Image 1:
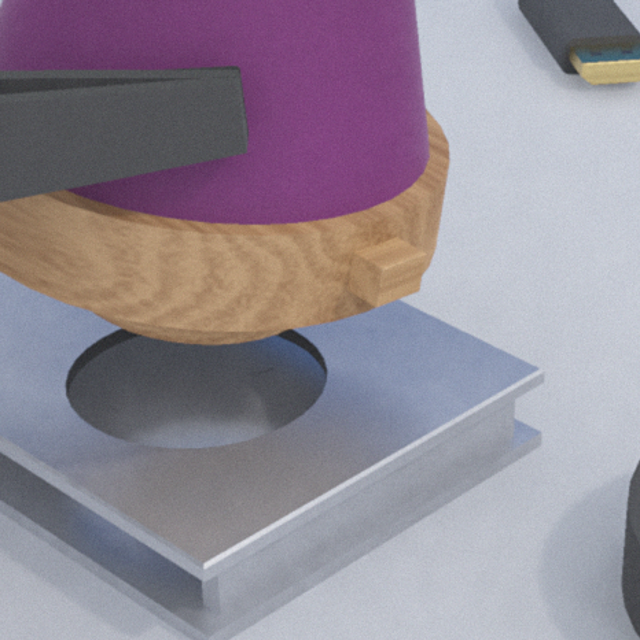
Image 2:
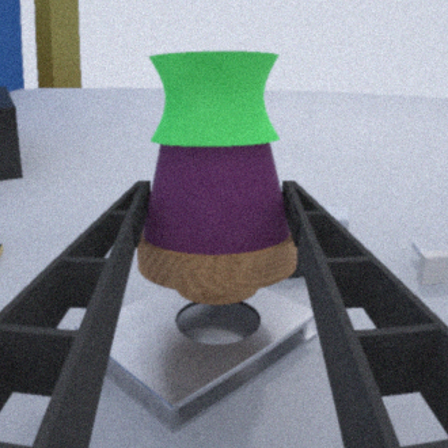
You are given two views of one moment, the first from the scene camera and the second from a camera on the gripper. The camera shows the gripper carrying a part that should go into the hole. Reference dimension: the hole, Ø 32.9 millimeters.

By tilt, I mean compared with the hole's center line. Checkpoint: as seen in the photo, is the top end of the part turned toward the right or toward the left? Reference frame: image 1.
right

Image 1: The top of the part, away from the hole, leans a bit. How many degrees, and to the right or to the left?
8° to the right

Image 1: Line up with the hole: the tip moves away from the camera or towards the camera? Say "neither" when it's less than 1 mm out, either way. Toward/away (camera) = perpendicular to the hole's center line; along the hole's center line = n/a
neither
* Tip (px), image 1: [194, 282]
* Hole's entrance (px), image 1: [198, 376]
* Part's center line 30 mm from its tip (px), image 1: [213, 60]
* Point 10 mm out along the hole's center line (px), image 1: [193, 309]
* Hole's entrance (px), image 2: [218, 319]
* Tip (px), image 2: [217, 288]
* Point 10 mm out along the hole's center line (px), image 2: [218, 297]
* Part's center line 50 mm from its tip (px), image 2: [215, 154]
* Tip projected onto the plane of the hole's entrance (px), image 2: [217, 318]
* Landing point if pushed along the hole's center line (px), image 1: [200, 375]

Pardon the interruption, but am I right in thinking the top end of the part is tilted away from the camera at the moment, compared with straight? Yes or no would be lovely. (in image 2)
Yes

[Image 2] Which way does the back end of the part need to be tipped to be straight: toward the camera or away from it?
The back end needs to be tipped toward the camera.
